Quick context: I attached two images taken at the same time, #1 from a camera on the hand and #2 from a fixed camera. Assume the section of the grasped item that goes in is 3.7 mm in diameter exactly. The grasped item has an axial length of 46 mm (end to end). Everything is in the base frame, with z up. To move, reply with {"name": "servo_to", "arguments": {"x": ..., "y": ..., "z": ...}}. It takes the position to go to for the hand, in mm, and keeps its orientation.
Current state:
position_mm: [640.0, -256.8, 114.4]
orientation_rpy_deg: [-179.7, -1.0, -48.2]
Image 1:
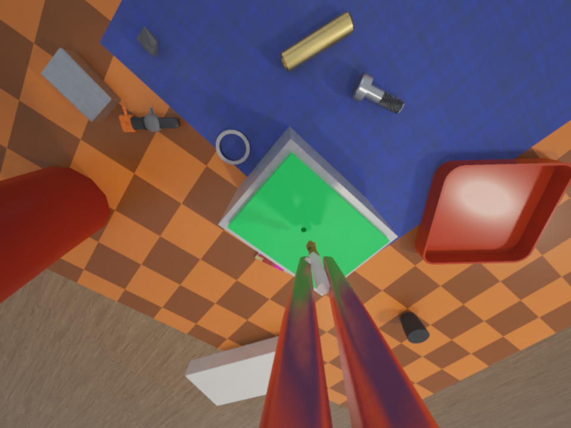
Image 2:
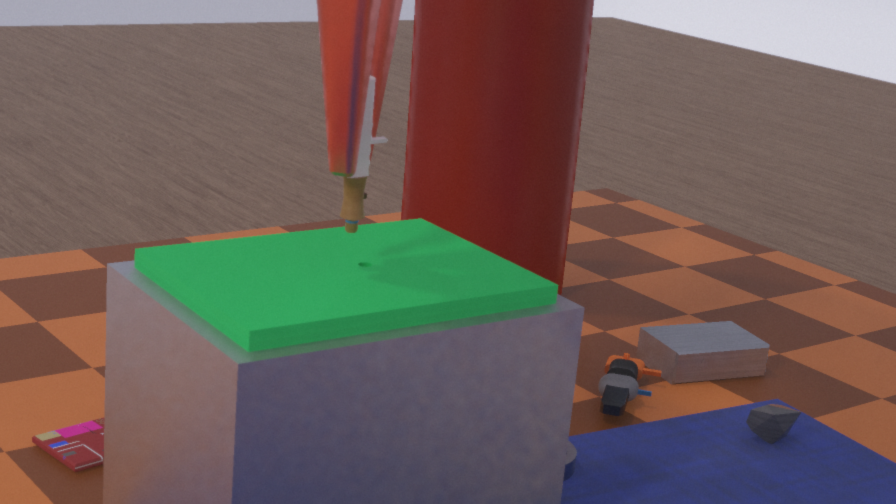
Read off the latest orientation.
[-179.7, -1.0, -48.2]
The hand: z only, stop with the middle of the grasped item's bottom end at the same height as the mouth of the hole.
{"name": "servo_to", "arguments": {"x": 640.0, "y": -256.8, "z": 103.7}}
